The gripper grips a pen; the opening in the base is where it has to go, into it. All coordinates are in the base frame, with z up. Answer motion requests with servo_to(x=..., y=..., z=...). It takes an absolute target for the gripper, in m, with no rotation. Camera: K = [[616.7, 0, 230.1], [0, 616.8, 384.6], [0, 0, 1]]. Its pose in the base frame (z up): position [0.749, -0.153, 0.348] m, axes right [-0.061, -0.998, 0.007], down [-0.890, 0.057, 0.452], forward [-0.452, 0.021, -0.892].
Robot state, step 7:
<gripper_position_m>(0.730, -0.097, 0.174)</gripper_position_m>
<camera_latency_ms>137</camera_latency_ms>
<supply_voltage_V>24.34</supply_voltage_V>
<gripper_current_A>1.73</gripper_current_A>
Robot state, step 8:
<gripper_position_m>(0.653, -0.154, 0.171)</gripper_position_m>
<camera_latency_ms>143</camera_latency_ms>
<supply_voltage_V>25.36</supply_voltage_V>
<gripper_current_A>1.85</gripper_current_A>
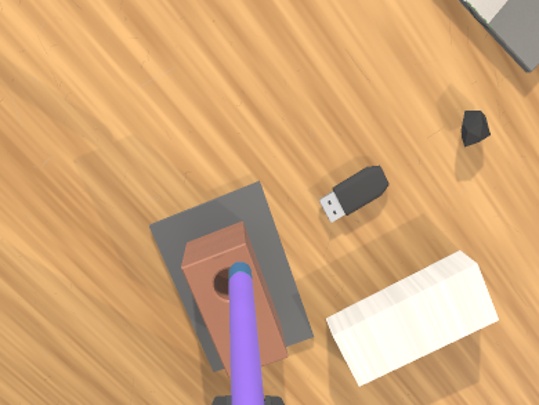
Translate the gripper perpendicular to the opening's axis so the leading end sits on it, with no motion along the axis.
servo_to(x=0.643, y=-0.149, z=0.171)
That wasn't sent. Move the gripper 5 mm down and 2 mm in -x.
servo_to(x=0.651, y=-0.154, z=0.166)
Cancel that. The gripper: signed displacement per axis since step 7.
(-0.077, -0.057, -0.003)
